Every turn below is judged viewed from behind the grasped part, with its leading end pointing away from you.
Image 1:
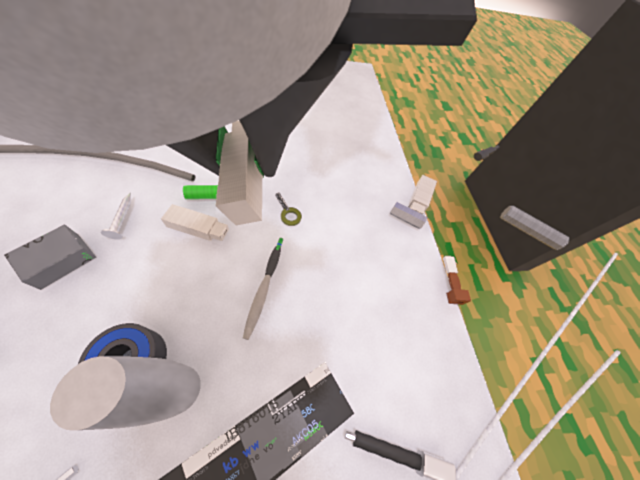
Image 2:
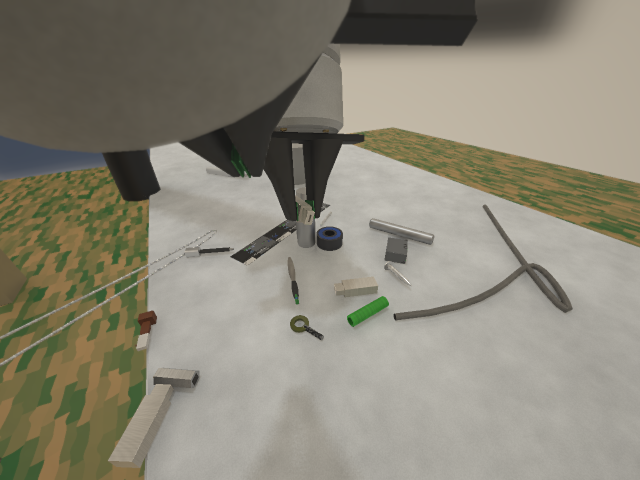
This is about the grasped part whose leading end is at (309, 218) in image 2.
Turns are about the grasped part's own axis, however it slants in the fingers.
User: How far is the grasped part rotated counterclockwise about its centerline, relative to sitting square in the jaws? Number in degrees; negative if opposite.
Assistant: 13

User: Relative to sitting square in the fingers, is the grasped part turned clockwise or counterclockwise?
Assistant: counterclockwise
